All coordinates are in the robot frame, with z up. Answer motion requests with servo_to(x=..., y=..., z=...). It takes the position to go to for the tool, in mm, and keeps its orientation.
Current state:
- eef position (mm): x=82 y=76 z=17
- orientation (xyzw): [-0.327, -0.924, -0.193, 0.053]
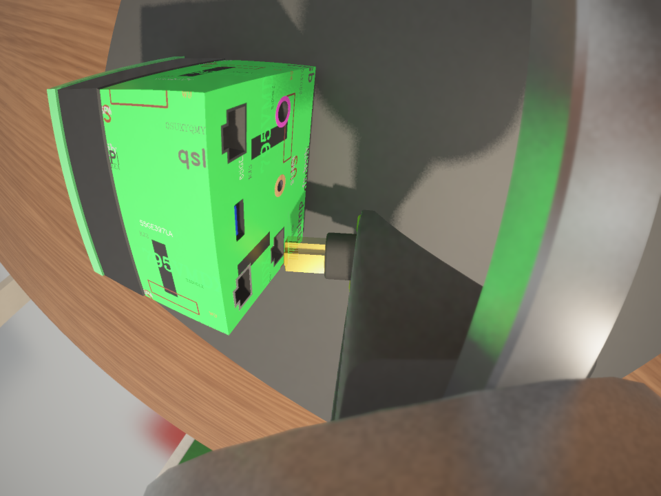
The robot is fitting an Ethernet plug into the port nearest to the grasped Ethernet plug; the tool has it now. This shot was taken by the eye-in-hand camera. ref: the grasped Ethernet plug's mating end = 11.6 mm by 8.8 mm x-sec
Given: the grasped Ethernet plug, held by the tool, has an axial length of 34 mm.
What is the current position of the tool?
x=82 y=76 z=17
